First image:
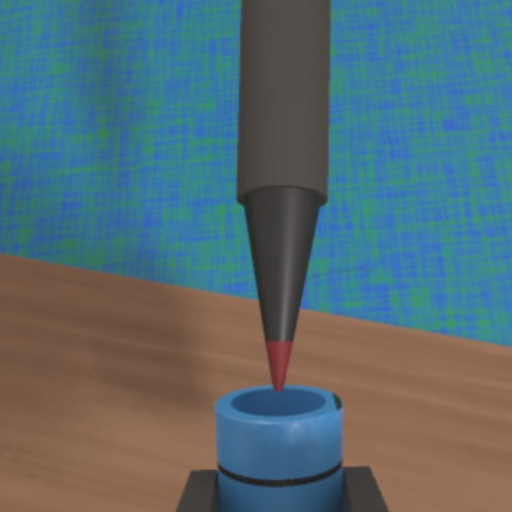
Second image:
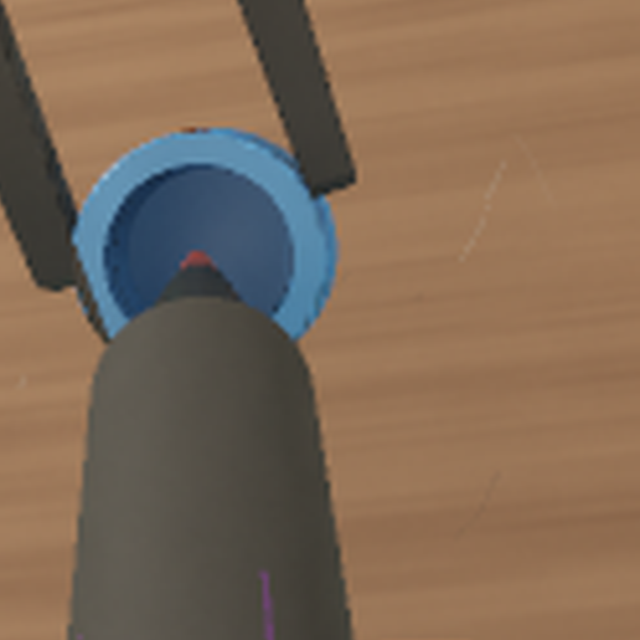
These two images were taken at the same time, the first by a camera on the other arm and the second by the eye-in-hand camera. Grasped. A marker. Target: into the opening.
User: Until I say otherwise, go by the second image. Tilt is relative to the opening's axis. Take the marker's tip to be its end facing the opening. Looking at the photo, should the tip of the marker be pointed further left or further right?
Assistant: It should be pointed further right.
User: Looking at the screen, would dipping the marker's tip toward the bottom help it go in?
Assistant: Yes
